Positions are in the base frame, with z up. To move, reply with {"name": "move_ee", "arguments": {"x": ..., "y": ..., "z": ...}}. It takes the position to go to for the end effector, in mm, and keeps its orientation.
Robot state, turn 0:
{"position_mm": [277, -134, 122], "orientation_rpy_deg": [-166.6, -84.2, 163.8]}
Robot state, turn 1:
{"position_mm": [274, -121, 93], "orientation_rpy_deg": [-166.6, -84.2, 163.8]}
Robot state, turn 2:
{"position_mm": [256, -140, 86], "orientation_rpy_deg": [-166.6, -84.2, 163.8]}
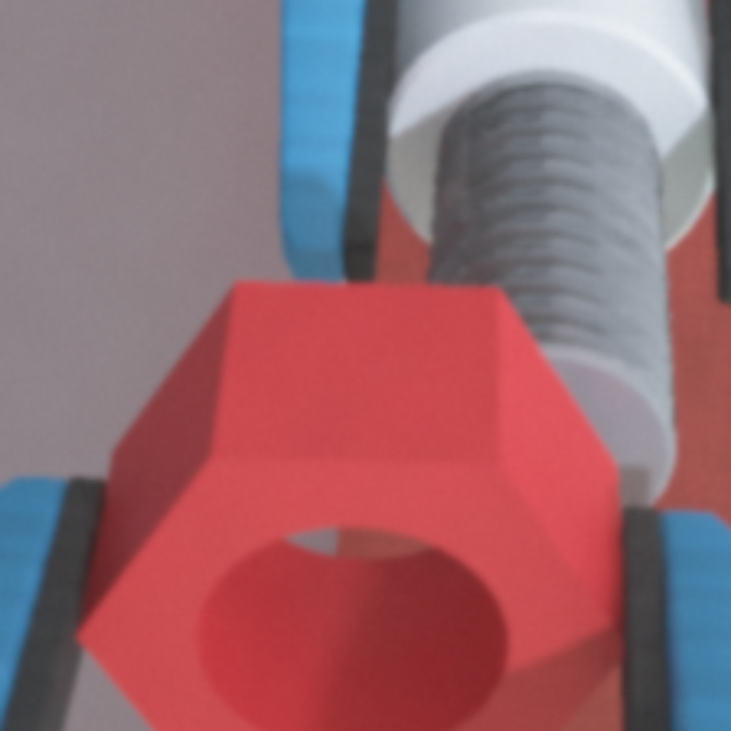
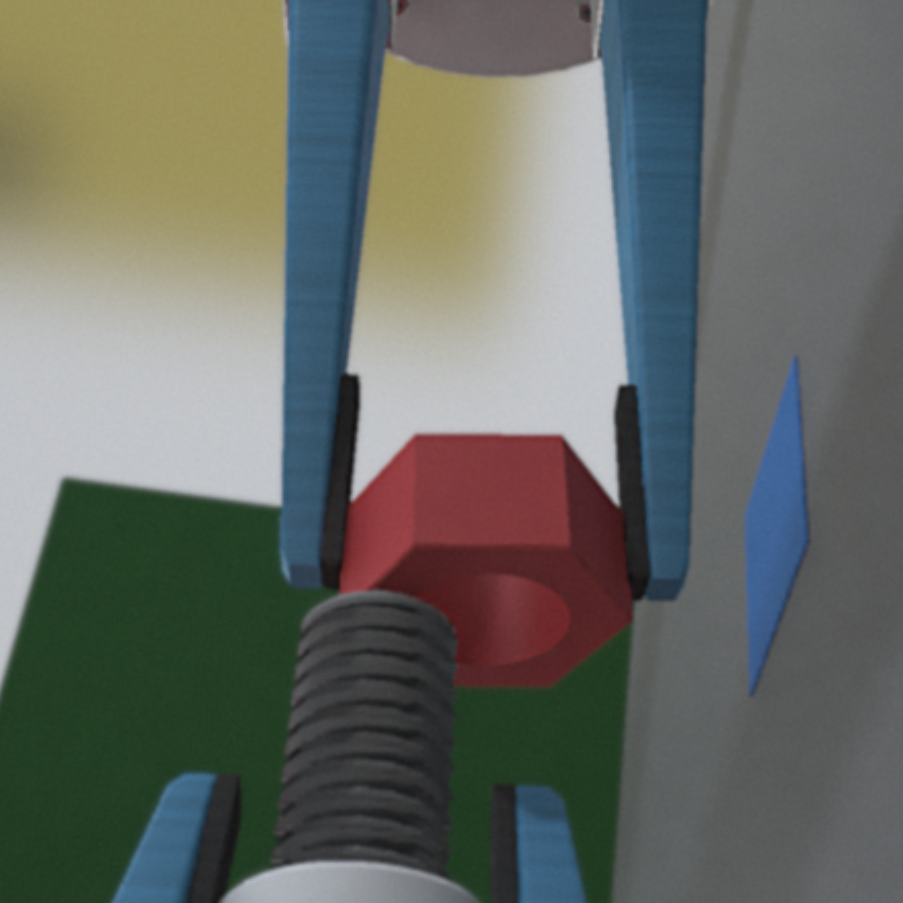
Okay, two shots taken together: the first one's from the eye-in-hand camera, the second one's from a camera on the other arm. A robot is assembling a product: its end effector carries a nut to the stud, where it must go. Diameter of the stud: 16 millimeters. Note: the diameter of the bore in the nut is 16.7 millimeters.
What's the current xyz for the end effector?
[256, -140, 86]
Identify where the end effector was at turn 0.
[277, -134, 122]
